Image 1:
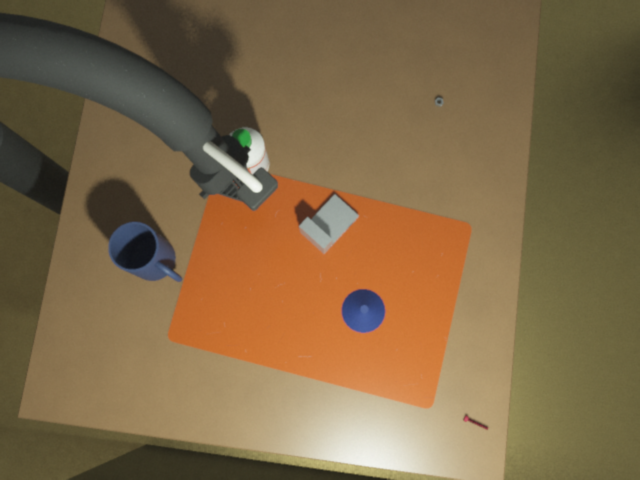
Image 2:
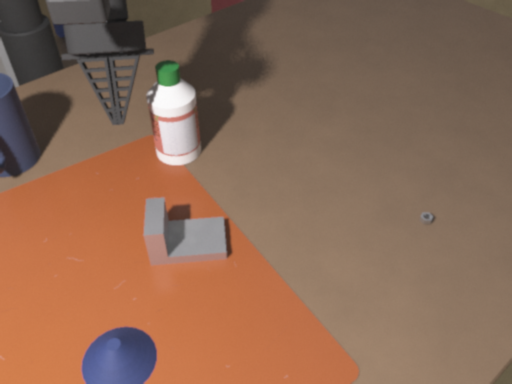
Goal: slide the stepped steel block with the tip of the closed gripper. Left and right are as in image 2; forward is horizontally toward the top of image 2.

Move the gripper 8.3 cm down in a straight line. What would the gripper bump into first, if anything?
The bottle
